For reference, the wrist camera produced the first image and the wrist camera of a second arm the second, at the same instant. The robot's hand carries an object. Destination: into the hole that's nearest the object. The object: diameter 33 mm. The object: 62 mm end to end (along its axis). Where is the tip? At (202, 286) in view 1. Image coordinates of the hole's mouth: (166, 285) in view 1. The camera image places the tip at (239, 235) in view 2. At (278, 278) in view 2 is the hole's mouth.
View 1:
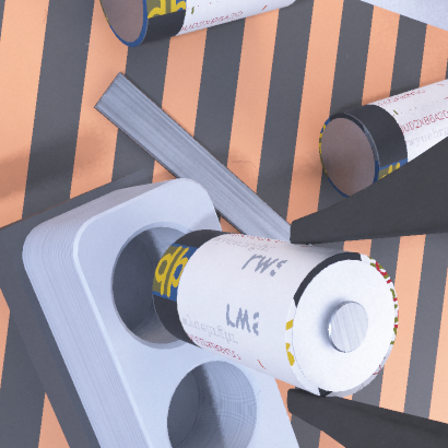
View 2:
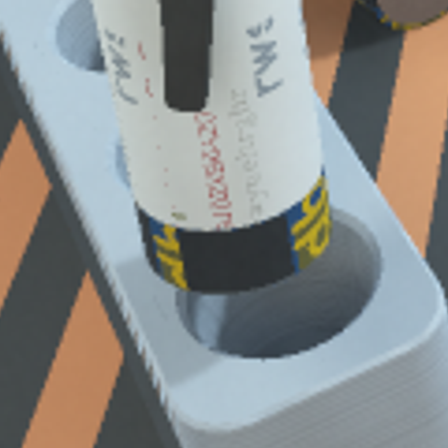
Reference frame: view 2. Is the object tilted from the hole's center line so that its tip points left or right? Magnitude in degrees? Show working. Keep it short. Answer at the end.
Tip at (239, 235)
30 mm back along its center line: (214, 94)
If it were straight, that would be at (198, 111)
The difference has a component of 19.6 px right
At about 6.07 px/mm, that's 19.6 / 6.07 = 3.2 mm
Its tail end leans asin(3.2 / 30) = 6° that way, so its tip points left
Answer: 6° left
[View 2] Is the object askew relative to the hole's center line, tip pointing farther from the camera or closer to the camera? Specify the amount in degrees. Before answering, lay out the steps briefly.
If it were straight, the object would be seen about 46° from end-on
It's seen about 53° from end-on
Its tail end leans 53 - 46 = 7° farther from the camera, so its tip points closer to the camera
Answer: 7° closer
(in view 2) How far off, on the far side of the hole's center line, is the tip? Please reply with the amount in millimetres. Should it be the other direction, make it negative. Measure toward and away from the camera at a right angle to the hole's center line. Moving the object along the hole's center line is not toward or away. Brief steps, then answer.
View 2: tip at (239, 235), hole at (278, 278)
View 1: tip at (202, 286), hole at (166, 285)
Let g be the gap along the axis, d the offset away from view 2's camera, and s the offset to the right in view 2
s ≈ -4.4 mm
In view 2 it looks 9.3 mm out along the axis: 0.7 g + 0.71 d + 0.01 s = 9.3
In view 1 it looks 0.2 mm across the axis (down is positive): 0.95 d + 0.3 s = 0.2
Solving: g = 11.7 mm, d = 1.6 mm
Answer: 1.6
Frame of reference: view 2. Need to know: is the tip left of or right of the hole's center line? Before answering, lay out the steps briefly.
Tip at (239, 235), hole at (278, 278)
Gap along the axis ≈ 11.7 mm
Pushed straight in, it lands at (253, 279)
Its miss has a component of 24.6 px left
Scale that way ≈ 5.64 px/mm
Offset = 24.6 / 5.64 = 4.4 mm
Answer: Left
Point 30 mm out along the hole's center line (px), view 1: (229, 286)
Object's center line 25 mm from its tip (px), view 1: (252, 300)
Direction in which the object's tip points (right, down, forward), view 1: [-0.53, -0.13, 0.84]
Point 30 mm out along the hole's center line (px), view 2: (241, 158)
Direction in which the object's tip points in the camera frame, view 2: [0.07, 0.85, 0.52]
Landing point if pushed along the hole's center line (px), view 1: (179, 286)
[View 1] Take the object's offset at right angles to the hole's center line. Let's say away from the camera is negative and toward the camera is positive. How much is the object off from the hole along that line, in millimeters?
-4.6 mm
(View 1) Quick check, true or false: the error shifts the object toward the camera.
False
